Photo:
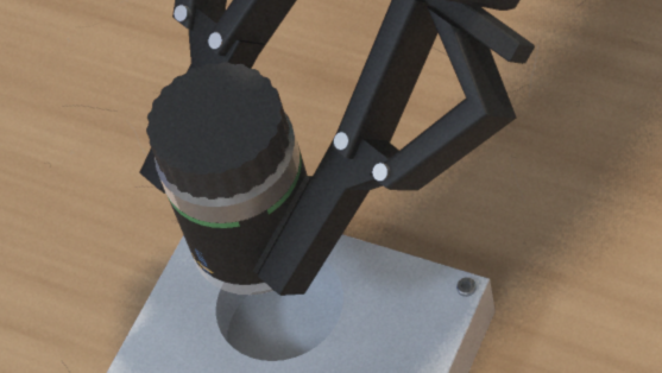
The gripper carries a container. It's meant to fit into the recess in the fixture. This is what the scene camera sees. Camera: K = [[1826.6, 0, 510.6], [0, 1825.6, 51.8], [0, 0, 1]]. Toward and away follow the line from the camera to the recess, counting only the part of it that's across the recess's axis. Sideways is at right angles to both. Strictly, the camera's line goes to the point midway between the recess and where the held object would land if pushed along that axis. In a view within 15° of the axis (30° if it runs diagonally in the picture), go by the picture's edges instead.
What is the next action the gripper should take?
It's lined up and straight, so push it straight in.
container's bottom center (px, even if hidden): (258, 240)
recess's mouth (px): (279, 303)
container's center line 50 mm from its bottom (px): (224, 145)
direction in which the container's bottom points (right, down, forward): [0.07, 0.60, 0.80]
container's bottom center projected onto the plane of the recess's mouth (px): (280, 303)
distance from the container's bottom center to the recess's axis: 0 mm
